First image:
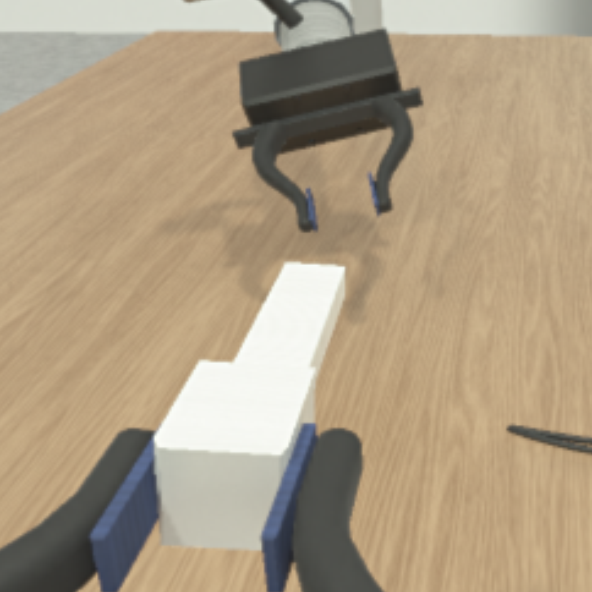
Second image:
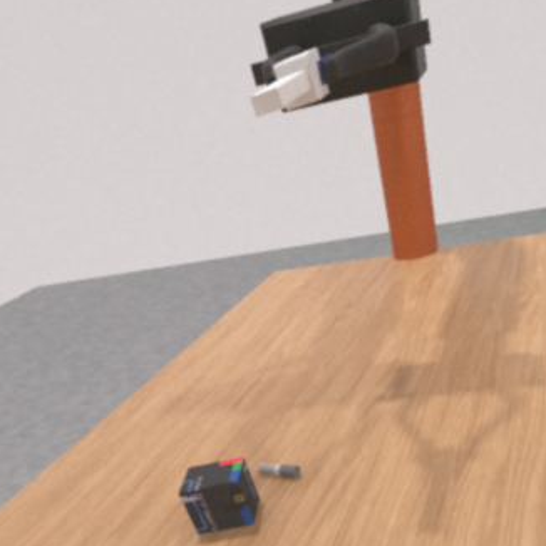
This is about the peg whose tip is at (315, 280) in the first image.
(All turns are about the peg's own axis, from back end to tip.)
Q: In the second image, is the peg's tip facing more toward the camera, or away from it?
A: toward
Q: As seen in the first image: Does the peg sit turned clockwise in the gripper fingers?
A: yes
